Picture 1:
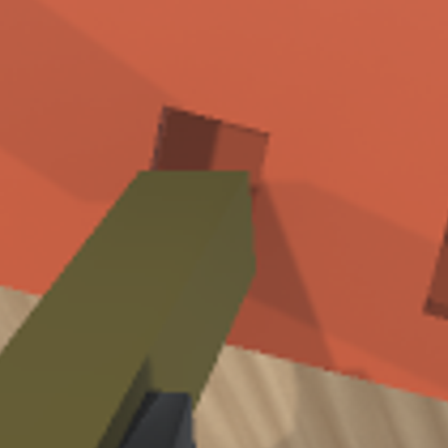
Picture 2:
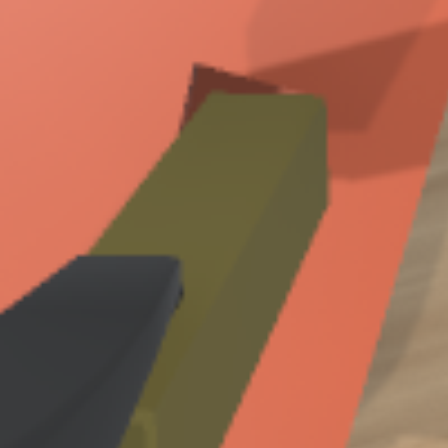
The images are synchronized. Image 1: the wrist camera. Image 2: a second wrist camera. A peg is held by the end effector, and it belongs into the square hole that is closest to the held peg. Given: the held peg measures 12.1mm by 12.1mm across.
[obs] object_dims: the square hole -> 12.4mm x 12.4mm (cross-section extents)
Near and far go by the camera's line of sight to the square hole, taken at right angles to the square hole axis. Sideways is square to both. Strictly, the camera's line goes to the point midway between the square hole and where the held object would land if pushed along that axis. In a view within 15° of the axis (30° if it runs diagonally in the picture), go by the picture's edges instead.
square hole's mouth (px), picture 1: [206, 169]
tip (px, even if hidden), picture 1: [199, 220]
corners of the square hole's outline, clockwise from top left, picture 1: [162, 104], [270, 133], [248, 232], [143, 204]
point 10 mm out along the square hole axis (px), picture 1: [186, 199]
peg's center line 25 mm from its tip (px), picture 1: [149, 305]
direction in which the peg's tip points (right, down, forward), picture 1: [0.01, -0.35, 0.94]
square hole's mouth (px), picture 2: [238, 129]
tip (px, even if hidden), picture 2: [271, 146]
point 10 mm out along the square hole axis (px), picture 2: [220, 163]
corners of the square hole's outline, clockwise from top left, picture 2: [194, 62], [306, 94], [280, 194], [170, 164]
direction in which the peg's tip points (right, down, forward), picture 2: [0.01, -0.35, 0.94]
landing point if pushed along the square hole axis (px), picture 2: [278, 131]
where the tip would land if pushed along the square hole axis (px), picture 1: [208, 206]
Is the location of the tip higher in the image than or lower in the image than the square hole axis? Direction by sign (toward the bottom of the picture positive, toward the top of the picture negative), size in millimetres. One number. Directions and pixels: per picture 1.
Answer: 4
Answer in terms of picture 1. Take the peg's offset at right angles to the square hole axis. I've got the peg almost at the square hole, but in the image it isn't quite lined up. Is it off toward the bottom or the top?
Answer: bottom
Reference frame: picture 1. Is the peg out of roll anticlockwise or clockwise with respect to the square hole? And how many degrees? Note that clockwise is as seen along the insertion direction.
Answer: 16° anticlockwise
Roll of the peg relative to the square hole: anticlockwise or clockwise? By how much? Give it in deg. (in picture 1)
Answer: 16° anticlockwise
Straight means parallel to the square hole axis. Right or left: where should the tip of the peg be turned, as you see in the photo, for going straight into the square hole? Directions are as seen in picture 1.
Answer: right
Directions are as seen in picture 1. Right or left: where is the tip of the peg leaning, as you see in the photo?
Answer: left
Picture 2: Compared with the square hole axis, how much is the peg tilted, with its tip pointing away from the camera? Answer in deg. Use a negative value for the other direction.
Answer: 1
